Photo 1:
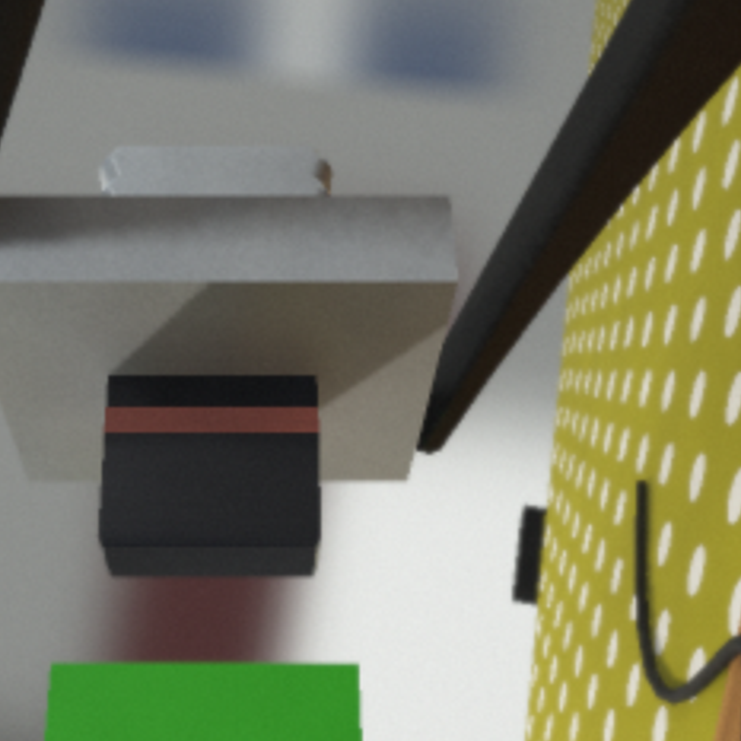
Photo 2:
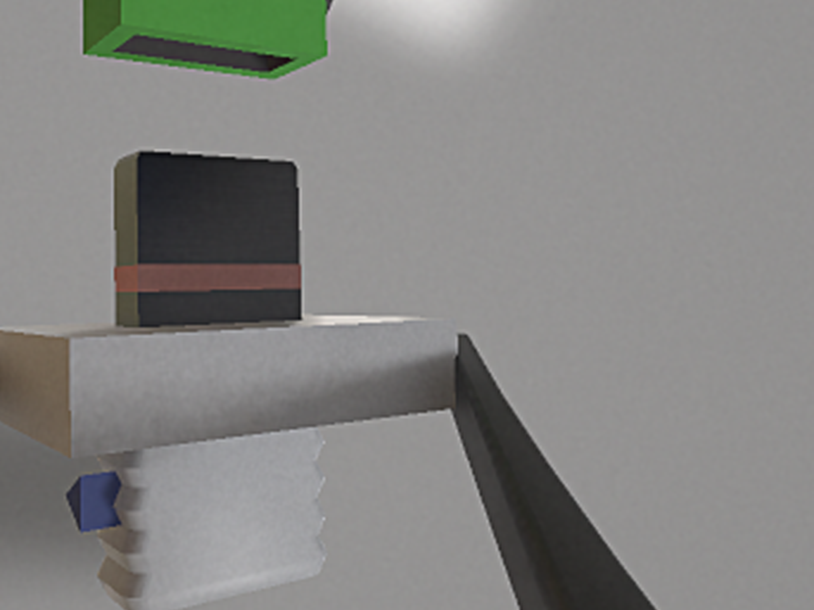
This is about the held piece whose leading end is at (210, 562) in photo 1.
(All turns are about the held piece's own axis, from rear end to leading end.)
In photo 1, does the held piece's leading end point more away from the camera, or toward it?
Toward
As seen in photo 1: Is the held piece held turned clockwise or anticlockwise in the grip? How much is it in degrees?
Anticlockwise, 30°
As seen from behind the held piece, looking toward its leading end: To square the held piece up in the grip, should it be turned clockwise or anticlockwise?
Anticlockwise
